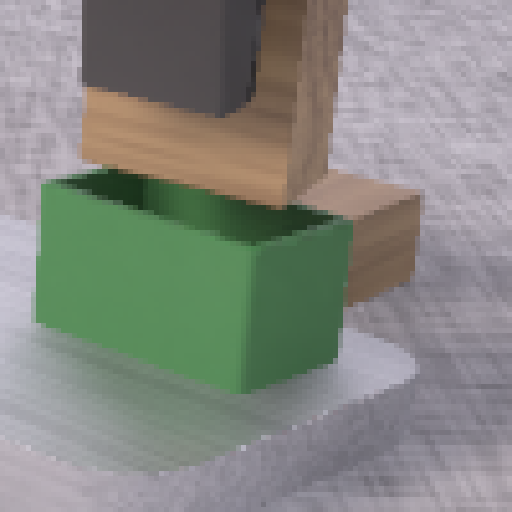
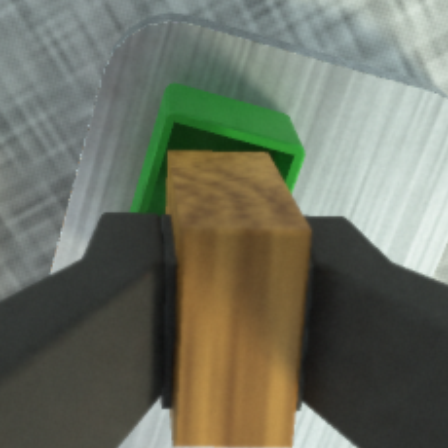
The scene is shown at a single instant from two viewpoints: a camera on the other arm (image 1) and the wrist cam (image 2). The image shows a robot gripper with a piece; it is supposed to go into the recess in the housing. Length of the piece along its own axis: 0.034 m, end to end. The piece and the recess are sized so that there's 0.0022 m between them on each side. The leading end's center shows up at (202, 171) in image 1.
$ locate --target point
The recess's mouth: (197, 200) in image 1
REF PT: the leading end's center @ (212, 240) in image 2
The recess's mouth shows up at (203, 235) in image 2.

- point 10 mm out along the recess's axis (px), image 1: (204, 125)
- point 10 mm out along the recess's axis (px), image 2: (205, 260)
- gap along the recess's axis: 4 mm
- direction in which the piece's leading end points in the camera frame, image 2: [-0.01, -0.32, 0.95]
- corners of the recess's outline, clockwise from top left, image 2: (173, 121), (294, 155), (230, 339), (118, 309)
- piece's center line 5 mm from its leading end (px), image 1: (206, 133)
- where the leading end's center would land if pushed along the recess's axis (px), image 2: (211, 230)

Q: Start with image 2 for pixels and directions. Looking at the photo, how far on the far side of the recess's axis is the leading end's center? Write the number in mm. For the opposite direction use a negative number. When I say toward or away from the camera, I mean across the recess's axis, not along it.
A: -1

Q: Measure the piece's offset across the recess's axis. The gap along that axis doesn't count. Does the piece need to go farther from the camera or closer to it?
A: Farther from the camera, by 1 mm.

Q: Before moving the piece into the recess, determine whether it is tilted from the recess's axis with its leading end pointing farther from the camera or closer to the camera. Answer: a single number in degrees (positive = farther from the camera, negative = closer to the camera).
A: 2
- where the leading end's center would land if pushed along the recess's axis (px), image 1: (199, 204)

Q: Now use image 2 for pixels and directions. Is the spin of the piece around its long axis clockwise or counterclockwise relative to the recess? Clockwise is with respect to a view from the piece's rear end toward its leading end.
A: counterclockwise

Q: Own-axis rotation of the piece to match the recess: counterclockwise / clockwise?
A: clockwise
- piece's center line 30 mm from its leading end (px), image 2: (235, 327)

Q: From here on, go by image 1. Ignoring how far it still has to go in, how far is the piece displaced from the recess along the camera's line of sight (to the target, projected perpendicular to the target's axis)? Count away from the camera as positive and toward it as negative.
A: -2 mm

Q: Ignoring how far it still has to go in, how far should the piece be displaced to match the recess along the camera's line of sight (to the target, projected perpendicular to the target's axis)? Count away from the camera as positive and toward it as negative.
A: +2 mm

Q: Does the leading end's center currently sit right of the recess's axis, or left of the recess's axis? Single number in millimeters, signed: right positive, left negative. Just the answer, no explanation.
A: 0
